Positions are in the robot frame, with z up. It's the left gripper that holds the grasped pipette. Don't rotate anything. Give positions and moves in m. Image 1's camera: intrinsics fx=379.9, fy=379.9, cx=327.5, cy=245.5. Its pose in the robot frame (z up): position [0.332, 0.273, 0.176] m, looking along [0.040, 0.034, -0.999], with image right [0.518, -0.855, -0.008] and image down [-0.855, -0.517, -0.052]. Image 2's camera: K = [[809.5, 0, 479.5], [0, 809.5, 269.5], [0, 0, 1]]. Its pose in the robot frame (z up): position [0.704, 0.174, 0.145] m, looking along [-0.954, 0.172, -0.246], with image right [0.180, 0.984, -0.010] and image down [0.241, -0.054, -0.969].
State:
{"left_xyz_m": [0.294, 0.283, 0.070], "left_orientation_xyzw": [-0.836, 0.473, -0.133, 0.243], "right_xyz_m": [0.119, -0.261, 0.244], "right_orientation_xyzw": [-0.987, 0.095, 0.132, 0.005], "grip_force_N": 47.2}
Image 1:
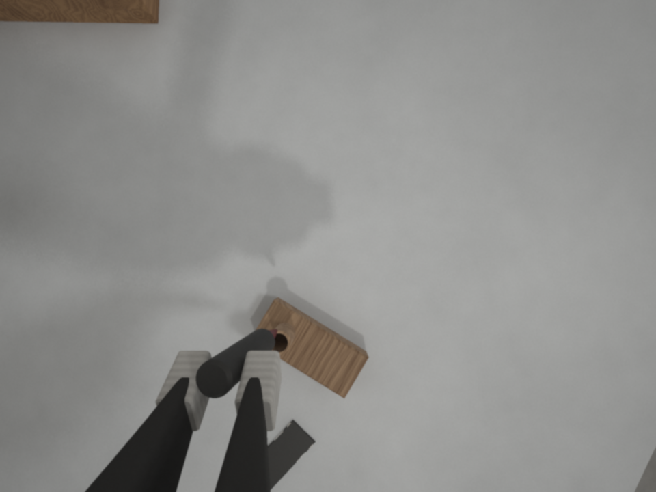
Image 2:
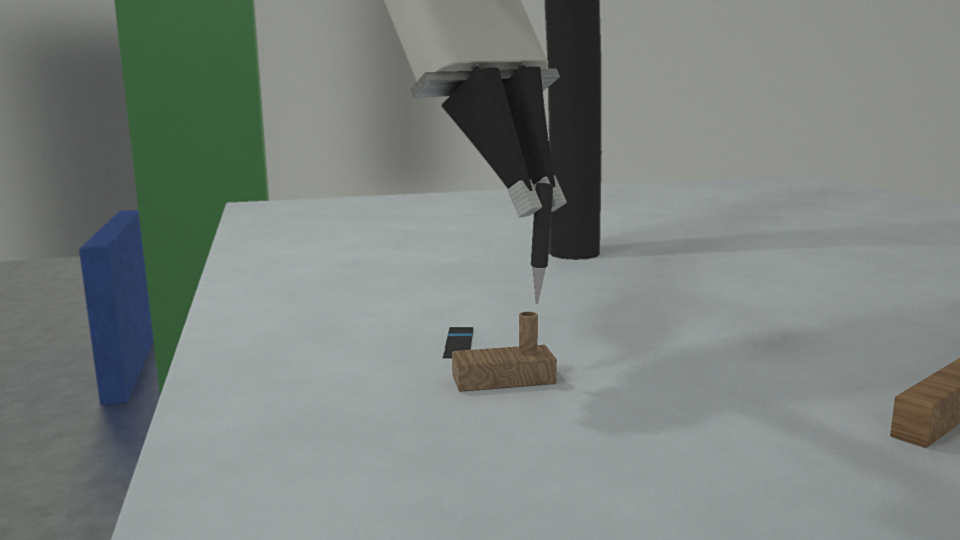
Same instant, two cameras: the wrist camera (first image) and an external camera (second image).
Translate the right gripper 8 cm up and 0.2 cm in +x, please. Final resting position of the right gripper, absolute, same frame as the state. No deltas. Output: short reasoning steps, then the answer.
Now at [0.119, -0.261, 0.244]
Move by [0.002, 0.000, 0.080]
x: 0.119 + 0.002 = 0.121
y: -0.261 + 0.000 = -0.261
z: 0.244 + 0.080 = 0.324
Answer: [0.121, -0.261, 0.324]
